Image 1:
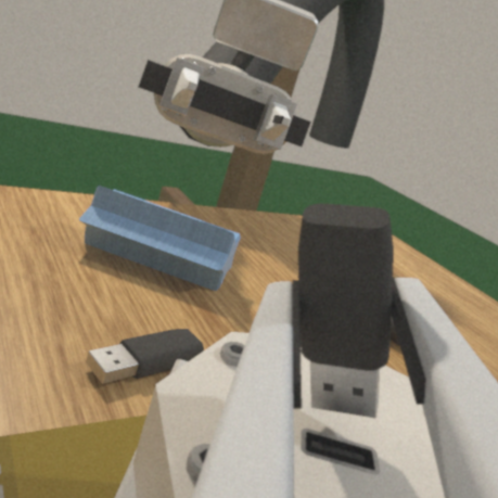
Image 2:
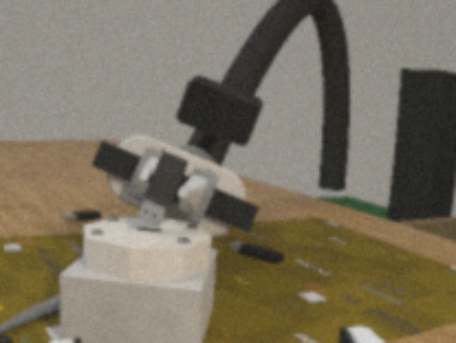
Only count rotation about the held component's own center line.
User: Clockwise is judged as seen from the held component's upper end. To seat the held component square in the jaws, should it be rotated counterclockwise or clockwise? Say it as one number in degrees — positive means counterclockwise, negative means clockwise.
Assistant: 14

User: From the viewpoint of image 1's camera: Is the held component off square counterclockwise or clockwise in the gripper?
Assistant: Clockwise

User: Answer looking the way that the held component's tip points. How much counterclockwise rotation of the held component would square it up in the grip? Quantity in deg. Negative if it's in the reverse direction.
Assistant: 14
